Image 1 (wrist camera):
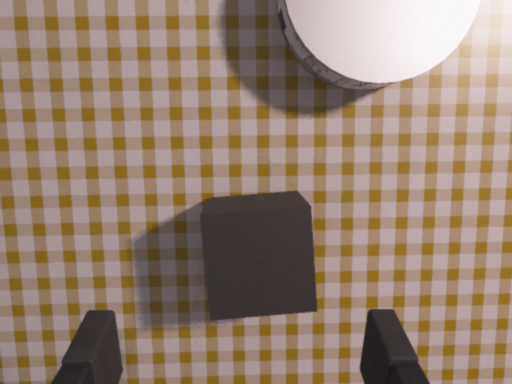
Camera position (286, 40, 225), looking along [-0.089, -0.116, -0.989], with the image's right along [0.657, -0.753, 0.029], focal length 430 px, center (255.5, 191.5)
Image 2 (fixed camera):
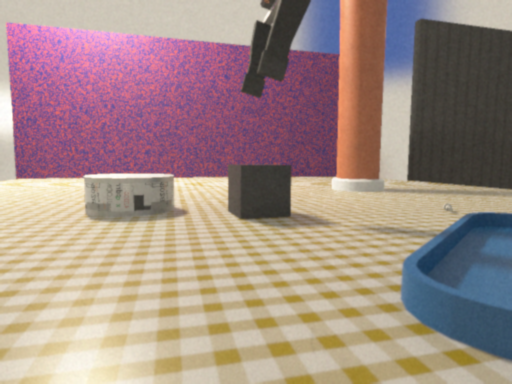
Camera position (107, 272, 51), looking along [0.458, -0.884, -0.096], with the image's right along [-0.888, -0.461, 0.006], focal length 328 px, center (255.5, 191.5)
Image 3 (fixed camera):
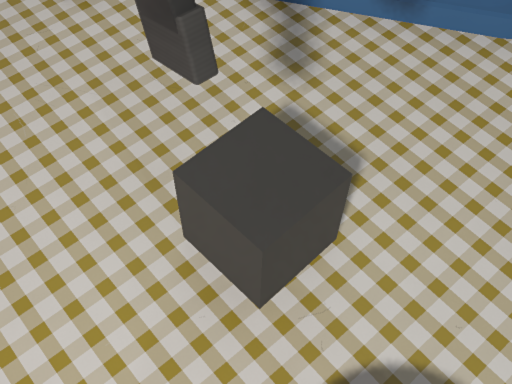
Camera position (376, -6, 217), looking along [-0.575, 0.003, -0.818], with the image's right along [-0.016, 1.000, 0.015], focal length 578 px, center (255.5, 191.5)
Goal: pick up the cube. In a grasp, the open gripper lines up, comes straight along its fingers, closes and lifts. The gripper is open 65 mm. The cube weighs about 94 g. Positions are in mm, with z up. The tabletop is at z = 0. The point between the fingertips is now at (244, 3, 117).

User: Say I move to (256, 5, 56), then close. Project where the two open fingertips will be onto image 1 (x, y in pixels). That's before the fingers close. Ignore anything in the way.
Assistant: (177, 242) and (338, 242)

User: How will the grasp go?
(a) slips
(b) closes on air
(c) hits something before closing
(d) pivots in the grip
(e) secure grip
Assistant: b

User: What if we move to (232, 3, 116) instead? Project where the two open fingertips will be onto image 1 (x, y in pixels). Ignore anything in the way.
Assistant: (92, 371) and (331, 369)

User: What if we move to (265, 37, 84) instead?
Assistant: (106, 185) and (304, 186)

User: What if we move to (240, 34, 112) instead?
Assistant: (24, 275) and (266, 274)

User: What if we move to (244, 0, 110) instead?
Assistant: (134, 336) and (363, 334)

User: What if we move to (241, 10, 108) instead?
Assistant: (100, 321) and (329, 320)

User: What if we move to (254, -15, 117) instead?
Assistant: (194, 356) and (433, 354)

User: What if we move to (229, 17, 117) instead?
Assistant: (42, 350) and (287, 348)

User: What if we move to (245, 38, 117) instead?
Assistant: (13, 254) and (267, 254)
